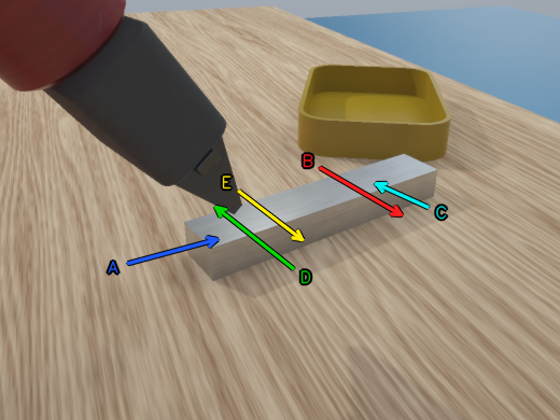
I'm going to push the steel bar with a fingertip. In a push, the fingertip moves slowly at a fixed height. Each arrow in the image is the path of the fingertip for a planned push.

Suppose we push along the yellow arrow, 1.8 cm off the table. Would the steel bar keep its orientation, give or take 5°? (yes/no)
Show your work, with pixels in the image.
The push goes from (239, 191) to (302, 239).
In the image, it goes mostly right.
The center of mass is at (323, 207). Projected to the push's height, it's at (323, 202).
The push's line passes below the center of mass.
Pushing right, below the center of mass, turns it counterclockwise.
Answer: no
